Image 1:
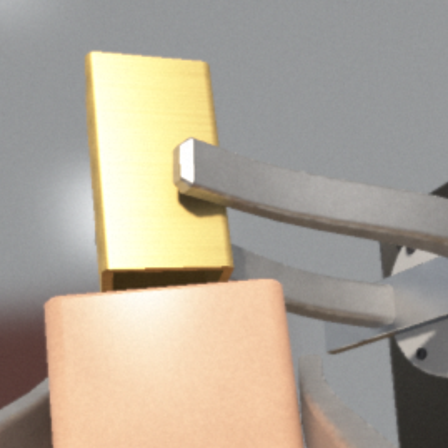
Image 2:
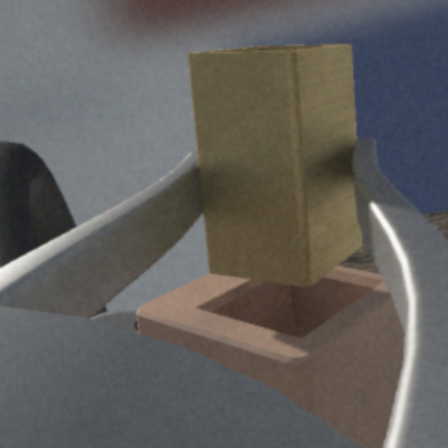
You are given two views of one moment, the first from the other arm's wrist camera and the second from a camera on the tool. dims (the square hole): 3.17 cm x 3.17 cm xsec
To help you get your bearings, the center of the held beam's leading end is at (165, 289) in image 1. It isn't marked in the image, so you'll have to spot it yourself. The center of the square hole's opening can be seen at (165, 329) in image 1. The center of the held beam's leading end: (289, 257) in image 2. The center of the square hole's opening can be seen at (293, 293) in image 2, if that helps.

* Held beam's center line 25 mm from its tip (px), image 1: (156, 196)
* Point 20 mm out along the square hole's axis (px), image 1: (158, 253)
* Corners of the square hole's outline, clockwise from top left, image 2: (206, 306), (288, 263), (375, 281), (300, 332)
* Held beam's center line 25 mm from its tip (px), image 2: (282, 165)
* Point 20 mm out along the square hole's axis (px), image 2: (288, 222)
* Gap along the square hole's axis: 10.5 mm
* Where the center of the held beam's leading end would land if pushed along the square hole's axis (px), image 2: (292, 294)
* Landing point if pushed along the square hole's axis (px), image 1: (169, 329)

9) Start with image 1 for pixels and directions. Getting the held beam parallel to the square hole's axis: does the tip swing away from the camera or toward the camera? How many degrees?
0°

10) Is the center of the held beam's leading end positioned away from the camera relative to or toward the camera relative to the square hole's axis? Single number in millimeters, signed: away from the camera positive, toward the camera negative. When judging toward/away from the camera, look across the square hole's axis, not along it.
0.1

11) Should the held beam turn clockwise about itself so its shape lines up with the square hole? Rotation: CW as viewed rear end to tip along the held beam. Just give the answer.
Yes

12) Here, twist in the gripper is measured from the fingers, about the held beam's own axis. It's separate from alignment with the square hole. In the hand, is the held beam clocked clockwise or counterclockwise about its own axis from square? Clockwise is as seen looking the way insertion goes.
Clockwise

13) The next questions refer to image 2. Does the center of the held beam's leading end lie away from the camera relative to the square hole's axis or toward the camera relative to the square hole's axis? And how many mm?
0.7 mm toward
